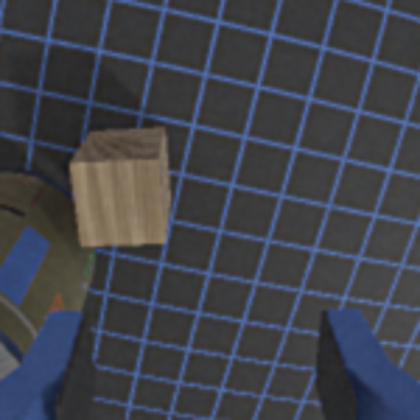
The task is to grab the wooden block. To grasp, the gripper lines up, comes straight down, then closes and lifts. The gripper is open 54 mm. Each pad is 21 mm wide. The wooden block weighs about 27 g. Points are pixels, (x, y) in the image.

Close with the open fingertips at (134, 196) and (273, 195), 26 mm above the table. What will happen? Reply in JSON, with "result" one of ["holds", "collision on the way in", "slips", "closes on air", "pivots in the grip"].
{"result": "collision on the way in"}
